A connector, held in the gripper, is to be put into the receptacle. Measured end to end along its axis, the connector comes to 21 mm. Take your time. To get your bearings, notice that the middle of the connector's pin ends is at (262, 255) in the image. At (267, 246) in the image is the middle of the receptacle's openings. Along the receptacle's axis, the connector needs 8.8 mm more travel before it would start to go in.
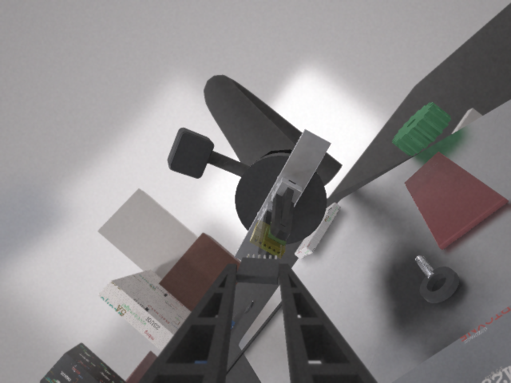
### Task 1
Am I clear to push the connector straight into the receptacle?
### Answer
Not yet. Roll the connector 28° clockwise, as seen from its tail end. Shift the connector 1 mm to the right and 1 mm nearer to the camera. Then slide it straight in.
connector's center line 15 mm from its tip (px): (258, 271)
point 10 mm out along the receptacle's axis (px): (265, 255)
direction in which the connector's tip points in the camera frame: [0.11, -0.22, 0.97]
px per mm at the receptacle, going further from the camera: 1.9
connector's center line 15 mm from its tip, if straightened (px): (258, 271)
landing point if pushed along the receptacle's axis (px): (264, 247)
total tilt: 0°
